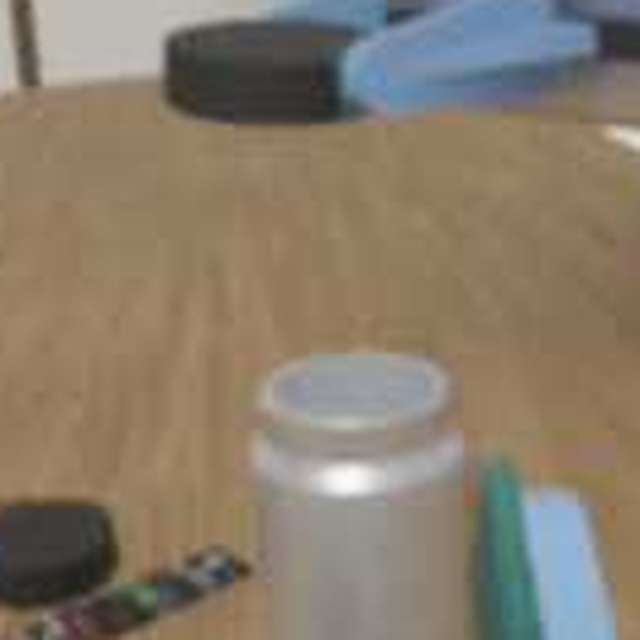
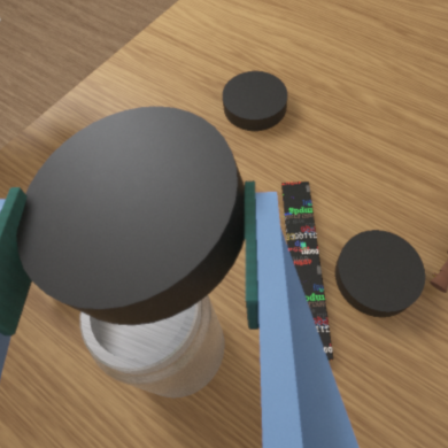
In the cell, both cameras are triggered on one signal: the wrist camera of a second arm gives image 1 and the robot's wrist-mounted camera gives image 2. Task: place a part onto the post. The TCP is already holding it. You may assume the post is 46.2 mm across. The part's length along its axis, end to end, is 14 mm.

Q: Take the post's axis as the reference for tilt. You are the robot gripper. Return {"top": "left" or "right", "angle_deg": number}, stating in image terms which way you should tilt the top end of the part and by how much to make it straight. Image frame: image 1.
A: {"top": "left", "angle_deg": 5}
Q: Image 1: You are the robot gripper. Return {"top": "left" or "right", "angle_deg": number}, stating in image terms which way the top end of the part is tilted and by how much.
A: {"top": "right", "angle_deg": 5}
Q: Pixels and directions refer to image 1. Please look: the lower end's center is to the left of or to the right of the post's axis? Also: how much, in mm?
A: left, 15 mm
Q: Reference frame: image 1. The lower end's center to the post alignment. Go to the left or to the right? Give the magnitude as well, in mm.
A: right, 15 mm
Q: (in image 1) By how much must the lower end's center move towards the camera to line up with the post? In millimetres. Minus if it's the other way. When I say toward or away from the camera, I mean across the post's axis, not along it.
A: 14
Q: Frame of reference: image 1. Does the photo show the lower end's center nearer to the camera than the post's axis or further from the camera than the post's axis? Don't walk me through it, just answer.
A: further
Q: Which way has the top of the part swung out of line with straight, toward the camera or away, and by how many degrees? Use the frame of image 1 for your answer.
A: Toward the camera, 8°
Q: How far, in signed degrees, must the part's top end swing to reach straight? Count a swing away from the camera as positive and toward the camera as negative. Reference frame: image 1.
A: +8°
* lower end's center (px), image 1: x=273, y=97
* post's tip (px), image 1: x=354, y=384
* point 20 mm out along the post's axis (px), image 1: x=350, y=303
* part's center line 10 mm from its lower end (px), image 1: x=274, y=55
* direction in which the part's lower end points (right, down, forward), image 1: [-0.03, 0.82, 0.57]
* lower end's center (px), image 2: x=149, y=221
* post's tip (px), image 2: x=138, y=306
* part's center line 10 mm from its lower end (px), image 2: x=132, y=202
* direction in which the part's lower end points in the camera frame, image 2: [0.18, 0.50, 0.85]
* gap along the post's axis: 67 mm
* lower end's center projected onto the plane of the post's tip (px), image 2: x=190, y=297
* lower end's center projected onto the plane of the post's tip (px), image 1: x=292, y=367
